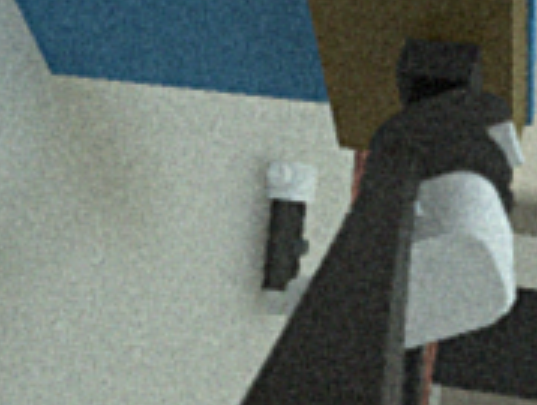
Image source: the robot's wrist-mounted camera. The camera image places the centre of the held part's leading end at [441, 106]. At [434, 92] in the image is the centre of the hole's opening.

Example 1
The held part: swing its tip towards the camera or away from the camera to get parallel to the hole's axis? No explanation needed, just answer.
towards
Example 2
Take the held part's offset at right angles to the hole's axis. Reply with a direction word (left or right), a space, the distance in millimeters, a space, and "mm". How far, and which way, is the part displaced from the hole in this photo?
right 2.3 mm
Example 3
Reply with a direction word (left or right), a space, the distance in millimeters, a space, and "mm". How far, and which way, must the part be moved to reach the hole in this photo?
left 2.3 mm
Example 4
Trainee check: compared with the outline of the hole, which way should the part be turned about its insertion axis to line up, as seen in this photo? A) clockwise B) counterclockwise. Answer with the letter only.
A
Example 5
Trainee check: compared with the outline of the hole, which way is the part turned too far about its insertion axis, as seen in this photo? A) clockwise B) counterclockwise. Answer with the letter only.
B
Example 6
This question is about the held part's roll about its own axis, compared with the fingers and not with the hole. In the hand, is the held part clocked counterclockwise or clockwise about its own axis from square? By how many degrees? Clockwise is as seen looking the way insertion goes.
counterclockwise, 19°
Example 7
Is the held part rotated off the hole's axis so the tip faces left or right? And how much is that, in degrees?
left, 5°
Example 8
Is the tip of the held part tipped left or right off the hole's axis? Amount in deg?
left, 5°
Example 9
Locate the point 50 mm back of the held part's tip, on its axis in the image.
[426, 235]
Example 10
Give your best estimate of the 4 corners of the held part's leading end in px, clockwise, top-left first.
[416, 102], [457, 88], [466, 110], [425, 124]
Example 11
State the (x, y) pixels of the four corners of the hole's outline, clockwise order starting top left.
[402, 74], [463, 80], [465, 109], [406, 103]
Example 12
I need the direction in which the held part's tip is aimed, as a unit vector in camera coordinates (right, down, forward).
[0.00, -0.53, 0.85]
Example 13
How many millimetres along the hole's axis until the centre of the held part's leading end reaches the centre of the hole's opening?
3.8 mm
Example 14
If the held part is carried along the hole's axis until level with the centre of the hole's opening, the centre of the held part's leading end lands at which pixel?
[445, 94]
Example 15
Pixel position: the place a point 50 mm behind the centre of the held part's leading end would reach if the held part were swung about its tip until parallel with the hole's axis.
[369, 305]
